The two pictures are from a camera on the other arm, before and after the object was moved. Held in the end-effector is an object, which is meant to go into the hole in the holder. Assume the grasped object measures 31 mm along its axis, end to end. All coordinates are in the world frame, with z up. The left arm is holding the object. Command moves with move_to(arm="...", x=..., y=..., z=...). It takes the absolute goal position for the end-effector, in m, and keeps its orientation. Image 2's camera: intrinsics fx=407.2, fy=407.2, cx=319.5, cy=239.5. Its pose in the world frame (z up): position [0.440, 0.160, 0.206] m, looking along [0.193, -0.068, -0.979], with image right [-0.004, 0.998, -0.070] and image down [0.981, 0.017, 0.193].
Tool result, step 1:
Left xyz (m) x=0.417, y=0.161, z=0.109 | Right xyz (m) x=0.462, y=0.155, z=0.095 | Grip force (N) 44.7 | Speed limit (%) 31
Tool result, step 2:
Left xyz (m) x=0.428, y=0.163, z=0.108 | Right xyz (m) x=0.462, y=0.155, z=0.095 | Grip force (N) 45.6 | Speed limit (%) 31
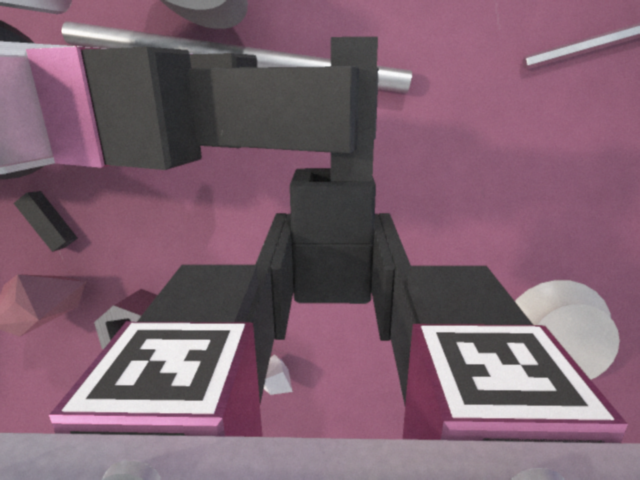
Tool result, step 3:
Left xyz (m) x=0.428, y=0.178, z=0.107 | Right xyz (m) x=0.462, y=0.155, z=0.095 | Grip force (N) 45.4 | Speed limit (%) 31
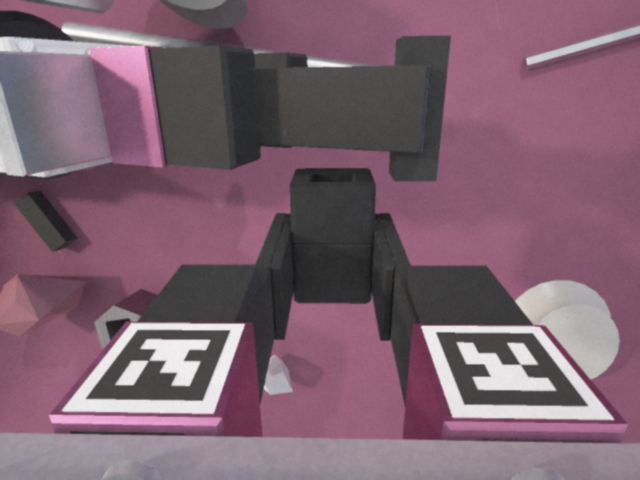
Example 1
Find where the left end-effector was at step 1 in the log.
x=0.417, y=0.161, z=0.109
